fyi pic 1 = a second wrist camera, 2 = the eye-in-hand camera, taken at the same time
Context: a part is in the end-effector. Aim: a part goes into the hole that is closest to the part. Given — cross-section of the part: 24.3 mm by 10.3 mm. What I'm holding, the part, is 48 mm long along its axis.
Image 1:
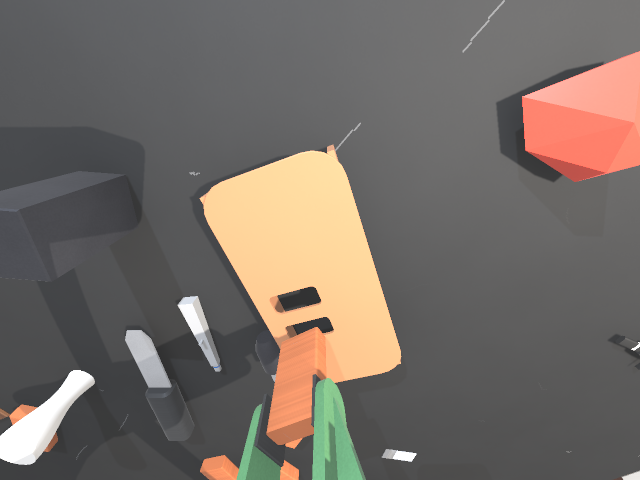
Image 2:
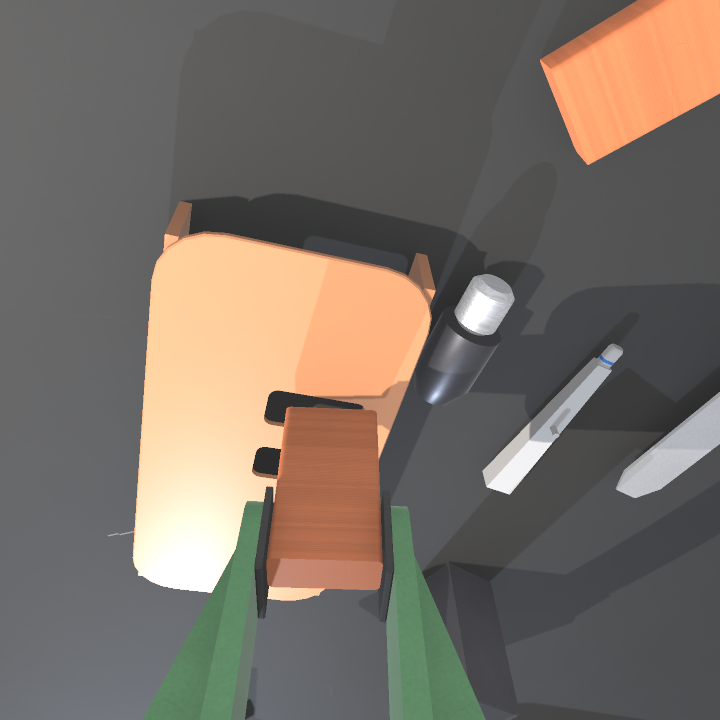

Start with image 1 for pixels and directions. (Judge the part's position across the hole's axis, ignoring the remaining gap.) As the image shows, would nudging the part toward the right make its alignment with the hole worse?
No
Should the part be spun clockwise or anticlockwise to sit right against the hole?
clockwise
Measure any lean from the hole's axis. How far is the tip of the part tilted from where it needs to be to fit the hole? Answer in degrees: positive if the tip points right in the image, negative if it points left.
-1.7°
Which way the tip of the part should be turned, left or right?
It should be turned to the right.
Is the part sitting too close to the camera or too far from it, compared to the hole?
Too far
